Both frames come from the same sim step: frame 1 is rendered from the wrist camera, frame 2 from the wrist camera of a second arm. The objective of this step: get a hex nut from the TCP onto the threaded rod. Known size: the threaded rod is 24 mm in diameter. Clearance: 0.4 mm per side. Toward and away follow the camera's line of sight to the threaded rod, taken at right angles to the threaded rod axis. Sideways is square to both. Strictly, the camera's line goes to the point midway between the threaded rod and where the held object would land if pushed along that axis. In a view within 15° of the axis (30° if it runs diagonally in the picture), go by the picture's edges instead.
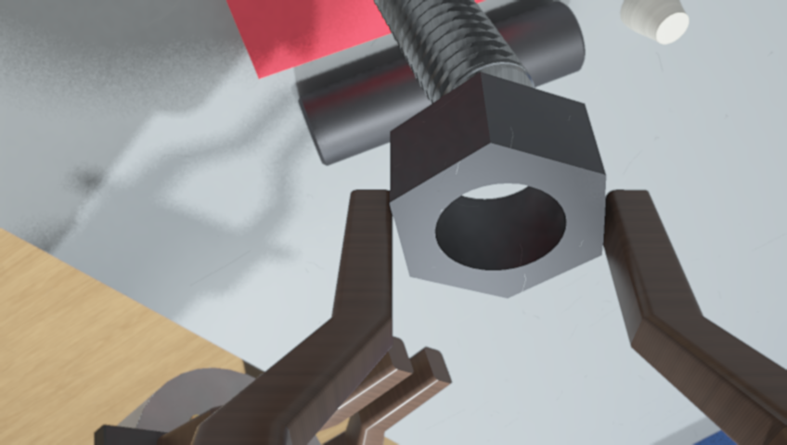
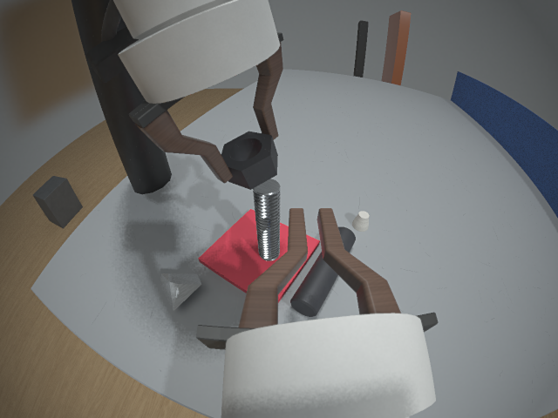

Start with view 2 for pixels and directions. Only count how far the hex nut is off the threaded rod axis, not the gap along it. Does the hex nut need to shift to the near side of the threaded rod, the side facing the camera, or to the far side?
far
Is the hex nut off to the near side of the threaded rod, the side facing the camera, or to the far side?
near
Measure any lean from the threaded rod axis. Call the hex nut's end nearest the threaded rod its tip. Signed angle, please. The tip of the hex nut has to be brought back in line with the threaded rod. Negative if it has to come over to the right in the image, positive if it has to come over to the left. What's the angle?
14°
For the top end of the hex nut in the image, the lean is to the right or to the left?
left
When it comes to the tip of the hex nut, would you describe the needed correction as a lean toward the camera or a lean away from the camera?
Toward
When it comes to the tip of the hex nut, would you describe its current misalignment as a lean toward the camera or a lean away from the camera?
Away
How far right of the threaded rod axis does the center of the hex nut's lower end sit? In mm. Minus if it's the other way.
-9.6
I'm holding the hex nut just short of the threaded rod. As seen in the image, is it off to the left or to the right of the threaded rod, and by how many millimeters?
To the left, 9.6 mm
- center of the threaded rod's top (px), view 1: (490,107)
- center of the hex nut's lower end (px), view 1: (490,157)
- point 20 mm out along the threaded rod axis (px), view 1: (526,163)
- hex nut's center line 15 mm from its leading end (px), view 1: (497,209)
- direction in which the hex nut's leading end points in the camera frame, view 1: [0.00, -0.73, 0.68]
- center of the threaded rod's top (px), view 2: (266,185)
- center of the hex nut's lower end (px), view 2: (253,168)
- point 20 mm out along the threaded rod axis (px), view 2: (265,165)
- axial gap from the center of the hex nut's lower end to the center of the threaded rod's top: 19.9 mm
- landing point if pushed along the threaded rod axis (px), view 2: (255,188)
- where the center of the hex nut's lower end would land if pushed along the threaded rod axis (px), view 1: (455,100)
